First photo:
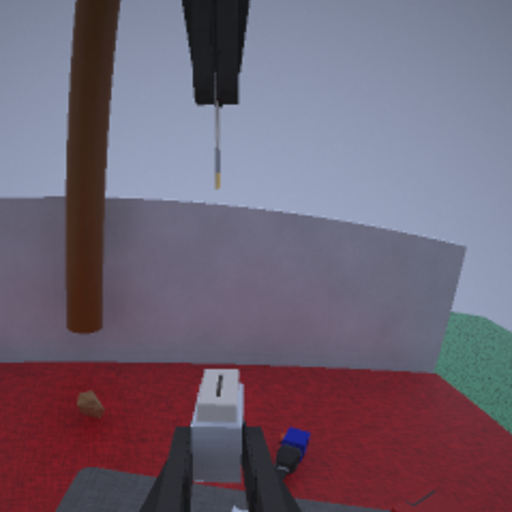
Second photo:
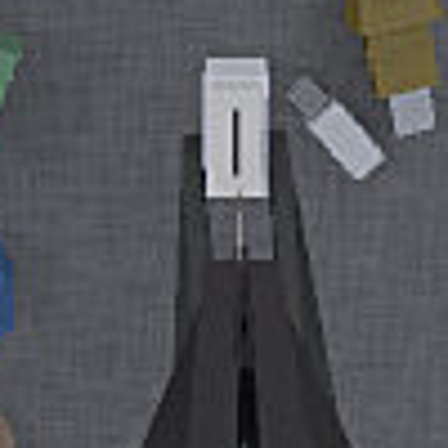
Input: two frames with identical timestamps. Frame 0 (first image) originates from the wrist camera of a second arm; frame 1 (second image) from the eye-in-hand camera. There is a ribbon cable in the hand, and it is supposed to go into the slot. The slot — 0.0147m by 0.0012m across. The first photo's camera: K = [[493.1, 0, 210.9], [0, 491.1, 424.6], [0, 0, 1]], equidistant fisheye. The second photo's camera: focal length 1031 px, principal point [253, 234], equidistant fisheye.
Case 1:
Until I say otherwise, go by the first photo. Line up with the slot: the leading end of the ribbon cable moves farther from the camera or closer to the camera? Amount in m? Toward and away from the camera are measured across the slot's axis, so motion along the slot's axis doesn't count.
0.0003 m closer

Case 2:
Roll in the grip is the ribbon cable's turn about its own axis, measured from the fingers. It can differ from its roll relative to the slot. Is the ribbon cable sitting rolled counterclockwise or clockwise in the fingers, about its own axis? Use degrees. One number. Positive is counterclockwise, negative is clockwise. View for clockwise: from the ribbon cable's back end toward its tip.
0

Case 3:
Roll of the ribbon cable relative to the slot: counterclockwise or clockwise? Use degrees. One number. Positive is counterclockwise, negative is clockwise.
0

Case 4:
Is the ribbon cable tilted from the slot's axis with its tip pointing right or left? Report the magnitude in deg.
0°

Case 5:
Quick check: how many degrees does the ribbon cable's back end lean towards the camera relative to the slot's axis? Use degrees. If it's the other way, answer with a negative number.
0

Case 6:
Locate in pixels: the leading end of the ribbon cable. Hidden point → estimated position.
[218, 188]

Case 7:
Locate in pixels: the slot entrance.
[219, 385]

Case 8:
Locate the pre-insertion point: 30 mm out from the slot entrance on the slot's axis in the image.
[218, 278]

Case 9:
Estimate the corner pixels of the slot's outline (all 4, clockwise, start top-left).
[218, 374], [222, 374], [220, 396], [215, 396]

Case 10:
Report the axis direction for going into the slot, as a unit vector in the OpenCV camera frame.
[0.01, 0.87, 0.49]

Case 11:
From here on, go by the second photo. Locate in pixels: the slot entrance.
[236, 144]

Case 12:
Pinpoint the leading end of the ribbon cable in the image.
[238, 233]

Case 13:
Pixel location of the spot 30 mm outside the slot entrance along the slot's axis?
[237, 189]

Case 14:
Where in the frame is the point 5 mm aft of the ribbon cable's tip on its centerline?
[239, 244]

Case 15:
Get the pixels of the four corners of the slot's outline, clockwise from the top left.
[233, 109], [239, 109], [238, 178], [233, 178]

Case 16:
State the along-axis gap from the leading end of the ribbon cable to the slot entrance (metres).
0.0530

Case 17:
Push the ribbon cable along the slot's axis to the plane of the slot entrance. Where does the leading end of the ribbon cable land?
[236, 142]

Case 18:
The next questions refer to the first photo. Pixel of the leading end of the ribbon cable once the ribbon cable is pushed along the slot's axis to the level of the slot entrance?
[219, 384]
